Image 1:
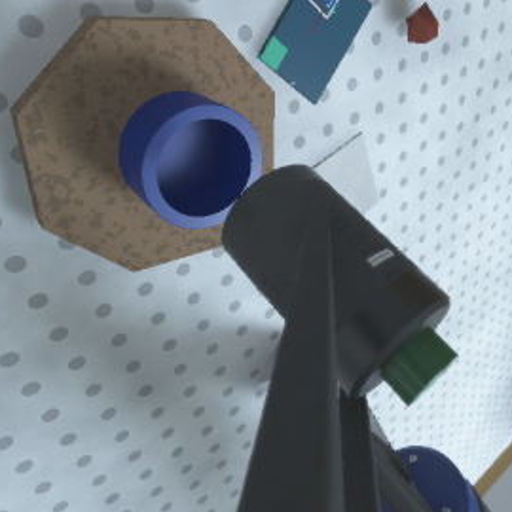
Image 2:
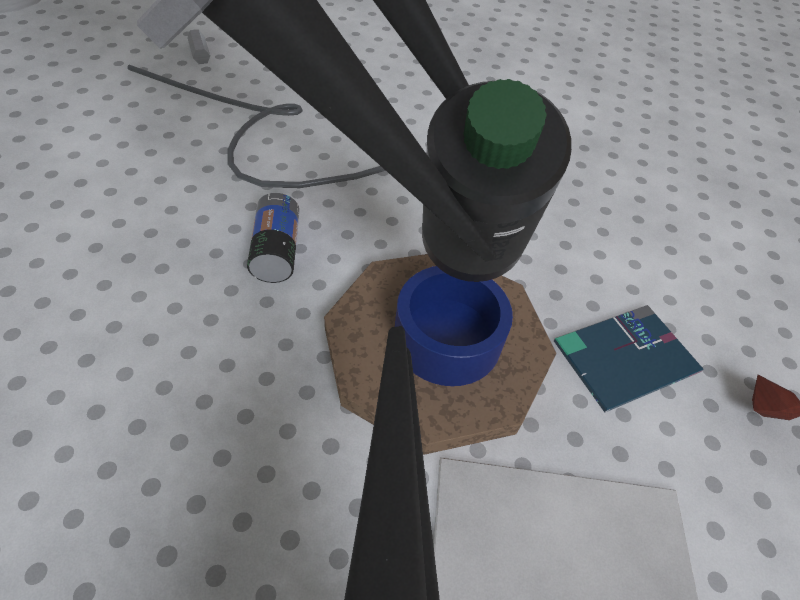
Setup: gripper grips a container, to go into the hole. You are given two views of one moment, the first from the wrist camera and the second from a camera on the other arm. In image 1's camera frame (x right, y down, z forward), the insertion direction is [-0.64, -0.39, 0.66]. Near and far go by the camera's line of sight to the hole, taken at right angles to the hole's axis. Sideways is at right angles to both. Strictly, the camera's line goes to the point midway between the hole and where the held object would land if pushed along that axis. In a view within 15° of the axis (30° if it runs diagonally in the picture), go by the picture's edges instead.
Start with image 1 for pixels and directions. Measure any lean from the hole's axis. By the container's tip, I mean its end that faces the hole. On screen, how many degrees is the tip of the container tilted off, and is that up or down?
11°, up
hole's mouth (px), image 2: (455, 307)
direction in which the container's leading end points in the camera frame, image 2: [0.01, 0.30, 0.95]
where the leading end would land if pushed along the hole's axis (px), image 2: (455, 306)
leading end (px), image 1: (269, 209)

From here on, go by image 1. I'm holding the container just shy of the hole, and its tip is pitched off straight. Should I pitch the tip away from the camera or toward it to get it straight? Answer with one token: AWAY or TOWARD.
AWAY

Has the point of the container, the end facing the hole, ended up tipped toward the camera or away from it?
Toward the camera
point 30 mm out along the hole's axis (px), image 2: (465, 267)
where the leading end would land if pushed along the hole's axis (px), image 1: (206, 167)
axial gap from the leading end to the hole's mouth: 49.6 mm
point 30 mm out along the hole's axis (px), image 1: (242, 193)
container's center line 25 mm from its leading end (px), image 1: (312, 254)
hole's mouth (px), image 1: (207, 169)
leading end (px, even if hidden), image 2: (473, 234)
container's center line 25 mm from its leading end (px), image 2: (480, 207)
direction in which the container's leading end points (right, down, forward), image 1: [-0.66, -0.64, 0.39]
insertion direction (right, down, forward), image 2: [-0.07, 0.62, 0.78]

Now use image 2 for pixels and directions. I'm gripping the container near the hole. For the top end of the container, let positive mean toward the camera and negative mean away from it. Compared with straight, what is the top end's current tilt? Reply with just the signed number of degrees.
21
